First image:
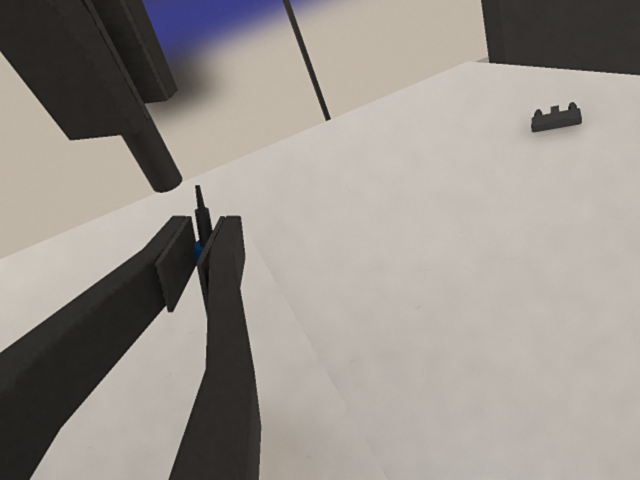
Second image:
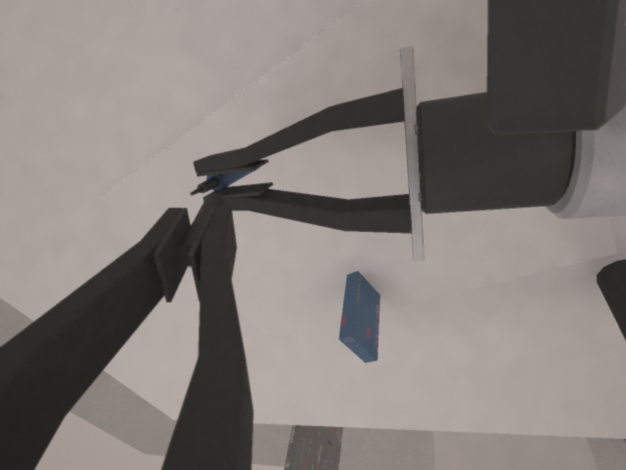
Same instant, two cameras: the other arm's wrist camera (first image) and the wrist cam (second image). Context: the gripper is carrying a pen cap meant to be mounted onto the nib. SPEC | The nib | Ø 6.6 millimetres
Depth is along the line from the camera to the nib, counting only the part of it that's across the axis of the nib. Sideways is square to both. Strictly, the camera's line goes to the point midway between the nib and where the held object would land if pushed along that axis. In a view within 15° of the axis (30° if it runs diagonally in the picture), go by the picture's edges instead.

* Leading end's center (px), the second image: (215, 202)
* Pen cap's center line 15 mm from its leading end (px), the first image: (147, 146)
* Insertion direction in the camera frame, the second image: [0.24, -0.38, 0.89]
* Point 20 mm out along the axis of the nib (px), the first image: (188, 136)
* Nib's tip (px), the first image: (197, 185)
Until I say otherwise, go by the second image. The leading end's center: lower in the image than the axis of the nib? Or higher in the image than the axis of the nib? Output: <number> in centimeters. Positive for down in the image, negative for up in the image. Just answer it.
1.0
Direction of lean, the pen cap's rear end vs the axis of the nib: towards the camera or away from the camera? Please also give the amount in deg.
Towards, 9°
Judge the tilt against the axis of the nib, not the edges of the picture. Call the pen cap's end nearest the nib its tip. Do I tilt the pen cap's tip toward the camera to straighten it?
Yes.
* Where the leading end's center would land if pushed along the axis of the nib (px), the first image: (172, 204)
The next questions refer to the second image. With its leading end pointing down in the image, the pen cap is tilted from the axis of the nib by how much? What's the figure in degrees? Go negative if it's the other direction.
-14
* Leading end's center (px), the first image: (168, 184)
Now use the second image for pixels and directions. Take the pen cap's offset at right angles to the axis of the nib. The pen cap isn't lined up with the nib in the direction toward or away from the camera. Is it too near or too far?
Too near
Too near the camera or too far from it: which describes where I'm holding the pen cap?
Too near the camera.
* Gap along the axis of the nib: 0.8 cm
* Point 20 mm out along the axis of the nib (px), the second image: (170, 204)
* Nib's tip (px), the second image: (191, 193)
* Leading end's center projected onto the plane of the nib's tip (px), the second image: (222, 198)
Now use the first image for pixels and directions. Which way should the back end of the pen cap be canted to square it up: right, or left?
It should be canted right.
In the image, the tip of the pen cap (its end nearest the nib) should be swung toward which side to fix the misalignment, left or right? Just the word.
left
